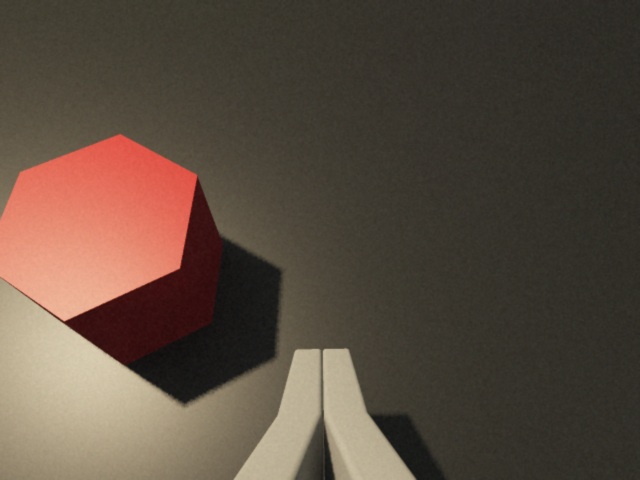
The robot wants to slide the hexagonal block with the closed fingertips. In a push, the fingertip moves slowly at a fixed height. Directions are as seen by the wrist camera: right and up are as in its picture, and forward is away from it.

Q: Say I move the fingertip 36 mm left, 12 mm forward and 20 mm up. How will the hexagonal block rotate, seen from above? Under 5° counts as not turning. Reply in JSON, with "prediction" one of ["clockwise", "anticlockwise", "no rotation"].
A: {"prediction": "no rotation"}

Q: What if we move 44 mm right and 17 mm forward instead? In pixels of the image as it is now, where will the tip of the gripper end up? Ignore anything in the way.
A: (500, 363)
